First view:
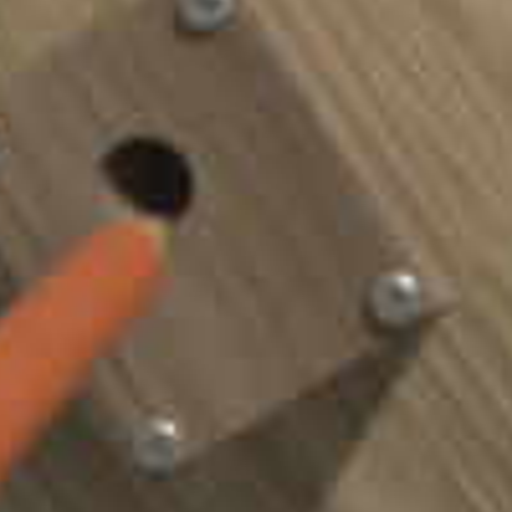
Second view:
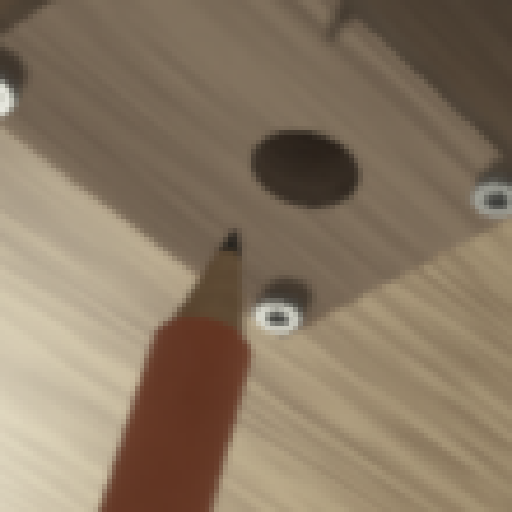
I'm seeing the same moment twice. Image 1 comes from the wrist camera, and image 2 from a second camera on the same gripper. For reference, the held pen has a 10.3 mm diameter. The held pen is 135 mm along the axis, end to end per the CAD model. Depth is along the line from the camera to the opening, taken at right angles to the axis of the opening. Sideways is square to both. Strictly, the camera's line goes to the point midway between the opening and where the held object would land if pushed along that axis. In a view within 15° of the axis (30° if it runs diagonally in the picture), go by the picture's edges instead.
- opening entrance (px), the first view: [144, 184]
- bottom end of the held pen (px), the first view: [165, 218]
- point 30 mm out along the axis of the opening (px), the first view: [59, 265]
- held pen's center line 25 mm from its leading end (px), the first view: [94, 293]
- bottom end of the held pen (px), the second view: [235, 232]
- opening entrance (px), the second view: [305, 169]
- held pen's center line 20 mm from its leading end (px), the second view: [198, 363]
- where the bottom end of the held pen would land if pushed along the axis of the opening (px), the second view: [253, 166]
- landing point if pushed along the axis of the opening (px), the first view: [192, 190]

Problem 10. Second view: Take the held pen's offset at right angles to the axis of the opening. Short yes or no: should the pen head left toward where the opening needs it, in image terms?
No

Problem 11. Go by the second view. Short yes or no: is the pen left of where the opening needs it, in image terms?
Yes

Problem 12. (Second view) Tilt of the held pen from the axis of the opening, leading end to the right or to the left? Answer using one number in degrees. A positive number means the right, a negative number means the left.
0
